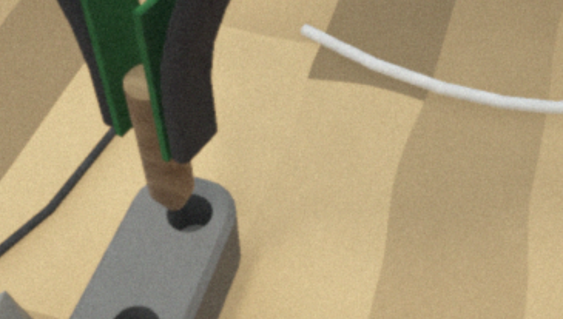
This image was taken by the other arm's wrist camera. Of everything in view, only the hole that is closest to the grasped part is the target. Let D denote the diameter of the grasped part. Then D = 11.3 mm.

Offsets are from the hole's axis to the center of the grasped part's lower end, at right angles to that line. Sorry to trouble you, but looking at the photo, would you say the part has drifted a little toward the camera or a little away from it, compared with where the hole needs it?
away

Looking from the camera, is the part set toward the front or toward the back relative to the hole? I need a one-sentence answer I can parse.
It is set toward the back.

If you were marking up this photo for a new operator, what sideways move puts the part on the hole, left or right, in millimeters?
Right, 3.1 mm

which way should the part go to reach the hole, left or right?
right

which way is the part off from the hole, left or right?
left
